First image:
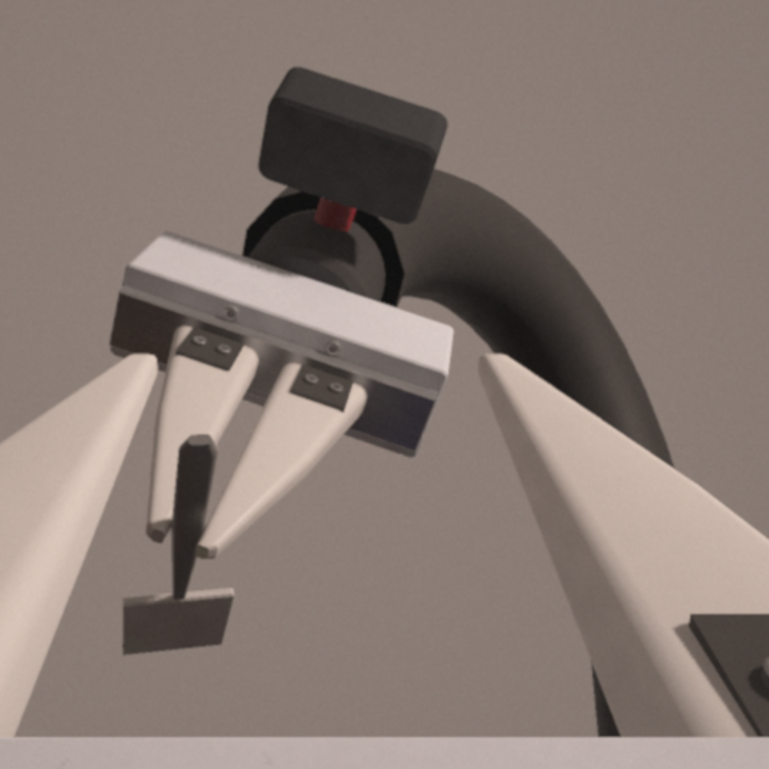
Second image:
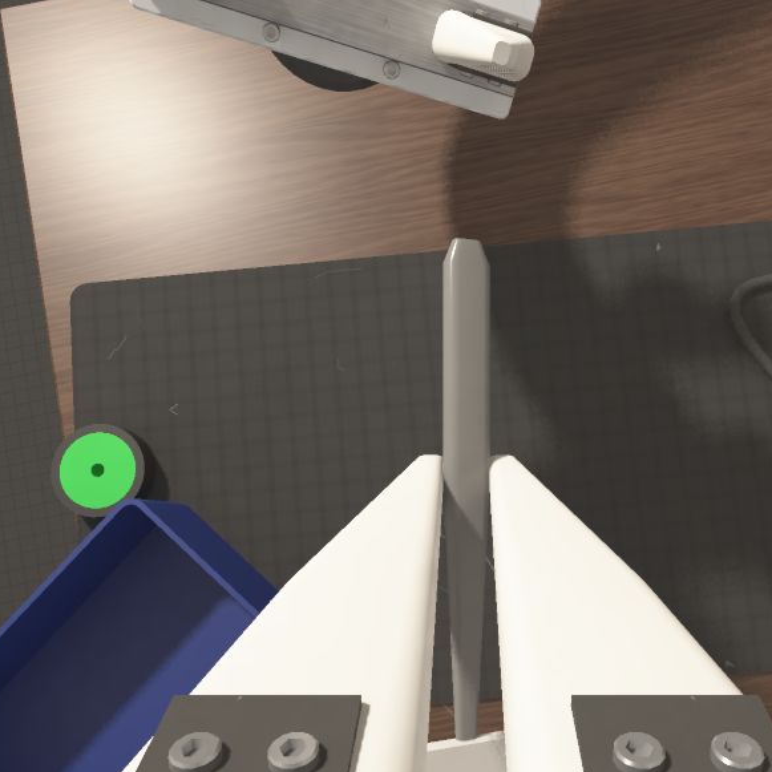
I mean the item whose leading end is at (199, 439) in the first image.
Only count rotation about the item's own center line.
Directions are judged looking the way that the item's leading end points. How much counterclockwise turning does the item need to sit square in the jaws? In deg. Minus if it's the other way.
26
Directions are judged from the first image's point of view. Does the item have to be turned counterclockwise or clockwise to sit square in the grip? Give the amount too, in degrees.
26° clockwise
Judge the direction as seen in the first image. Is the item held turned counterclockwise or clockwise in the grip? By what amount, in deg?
26° counterclockwise
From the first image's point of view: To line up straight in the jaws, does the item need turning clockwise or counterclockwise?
Clockwise
